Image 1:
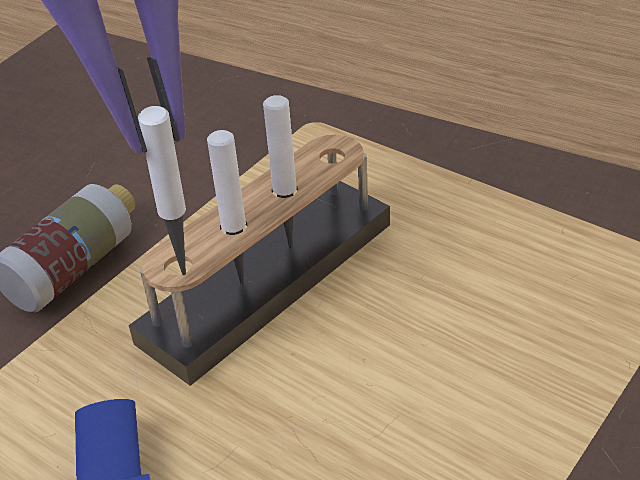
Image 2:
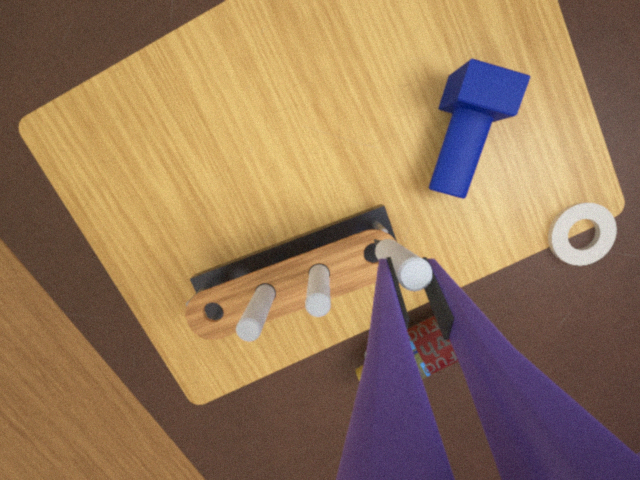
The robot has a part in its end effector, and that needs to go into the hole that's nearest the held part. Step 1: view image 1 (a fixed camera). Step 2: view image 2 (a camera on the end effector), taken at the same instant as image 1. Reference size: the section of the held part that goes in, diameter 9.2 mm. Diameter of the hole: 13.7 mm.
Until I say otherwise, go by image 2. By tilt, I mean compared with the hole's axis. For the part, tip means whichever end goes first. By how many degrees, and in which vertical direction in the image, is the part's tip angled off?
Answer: 4° down
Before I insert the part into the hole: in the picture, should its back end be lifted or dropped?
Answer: Dropped
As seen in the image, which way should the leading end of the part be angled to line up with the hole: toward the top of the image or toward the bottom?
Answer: top
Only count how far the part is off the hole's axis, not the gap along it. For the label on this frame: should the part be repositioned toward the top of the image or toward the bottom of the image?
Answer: Bottom
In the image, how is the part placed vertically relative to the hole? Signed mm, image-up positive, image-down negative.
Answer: +8.6 mm
